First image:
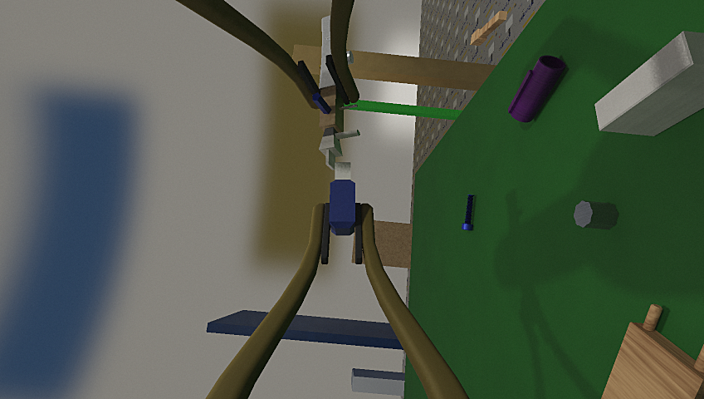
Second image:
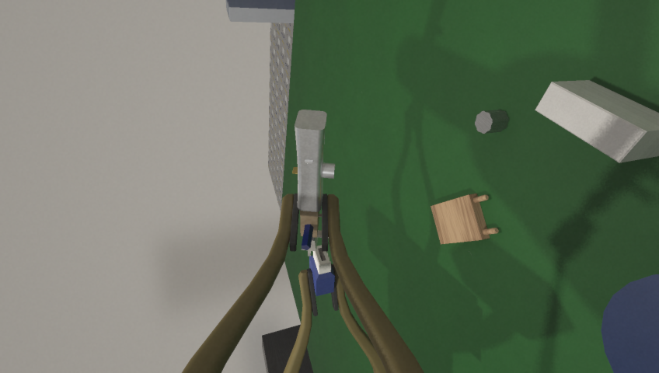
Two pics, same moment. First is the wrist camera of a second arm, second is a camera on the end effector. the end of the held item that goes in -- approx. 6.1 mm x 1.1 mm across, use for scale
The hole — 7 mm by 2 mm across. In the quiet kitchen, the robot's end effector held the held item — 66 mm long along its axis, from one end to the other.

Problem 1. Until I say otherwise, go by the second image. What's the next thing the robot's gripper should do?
Swing the held item's back end 2.3° away from the viewer, pivoting on its tip. Turn it 20.9° anticlockwise, as seen from its back end. Shift the held item 0.5 cm to the right and 0.1 cm toward the viewer. Then push it straight in.
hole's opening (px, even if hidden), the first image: [343, 167]
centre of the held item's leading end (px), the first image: [330, 167]
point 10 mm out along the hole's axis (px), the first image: [343, 143]
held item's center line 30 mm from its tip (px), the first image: [332, 97]
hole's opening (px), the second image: [321, 254]
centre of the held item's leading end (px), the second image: [309, 250]
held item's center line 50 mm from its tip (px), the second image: [310, 162]
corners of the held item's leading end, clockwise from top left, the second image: [309, 244], [311, 244], [310, 256], [307, 256]
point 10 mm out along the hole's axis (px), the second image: [322, 239]
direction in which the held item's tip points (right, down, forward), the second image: [-0.05, 0.72, 0.70]
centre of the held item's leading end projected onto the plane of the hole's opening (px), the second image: [309, 252]
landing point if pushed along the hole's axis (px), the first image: [330, 170]
